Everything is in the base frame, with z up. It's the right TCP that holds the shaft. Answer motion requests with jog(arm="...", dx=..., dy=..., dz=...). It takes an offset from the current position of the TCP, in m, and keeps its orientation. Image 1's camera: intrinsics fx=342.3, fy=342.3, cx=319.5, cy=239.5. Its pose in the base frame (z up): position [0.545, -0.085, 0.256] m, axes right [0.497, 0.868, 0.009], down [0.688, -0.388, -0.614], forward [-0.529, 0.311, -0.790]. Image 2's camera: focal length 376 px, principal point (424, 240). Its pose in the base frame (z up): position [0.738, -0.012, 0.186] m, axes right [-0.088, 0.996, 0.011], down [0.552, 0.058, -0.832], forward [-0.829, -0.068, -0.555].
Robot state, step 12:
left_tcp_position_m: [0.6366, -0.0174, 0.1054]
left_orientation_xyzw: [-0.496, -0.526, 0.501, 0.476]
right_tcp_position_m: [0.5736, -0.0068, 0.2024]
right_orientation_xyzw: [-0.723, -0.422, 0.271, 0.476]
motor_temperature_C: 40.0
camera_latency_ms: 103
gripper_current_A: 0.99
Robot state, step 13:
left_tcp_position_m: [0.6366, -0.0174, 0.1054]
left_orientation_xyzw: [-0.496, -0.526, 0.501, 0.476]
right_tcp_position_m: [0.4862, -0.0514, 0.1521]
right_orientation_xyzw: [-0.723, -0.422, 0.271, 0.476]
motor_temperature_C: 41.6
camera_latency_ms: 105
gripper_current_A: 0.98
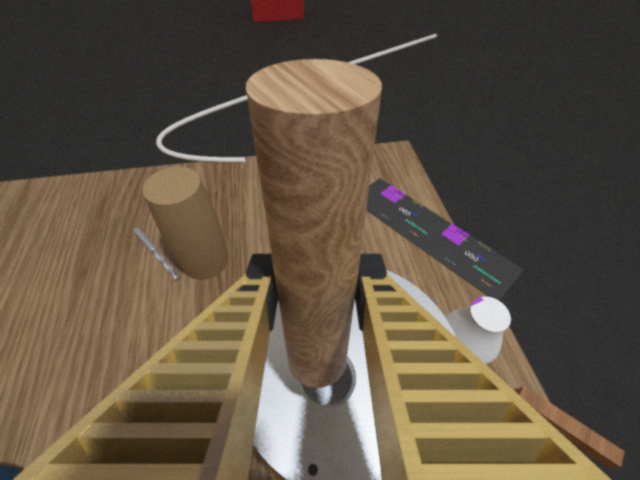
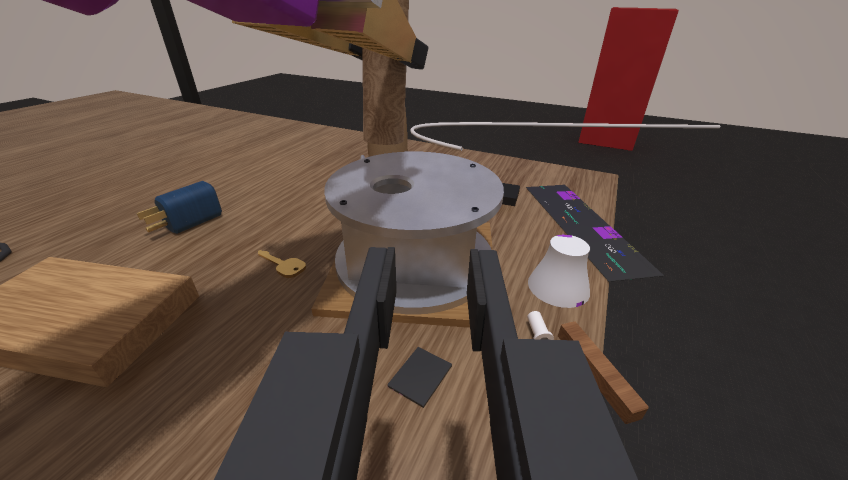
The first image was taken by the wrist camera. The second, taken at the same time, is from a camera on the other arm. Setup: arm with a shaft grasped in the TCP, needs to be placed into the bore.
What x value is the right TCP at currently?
0.4862 m
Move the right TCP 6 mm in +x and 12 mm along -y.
jog(arm="right", dx=0.0060, dy=-0.0120, dz=0.0000)
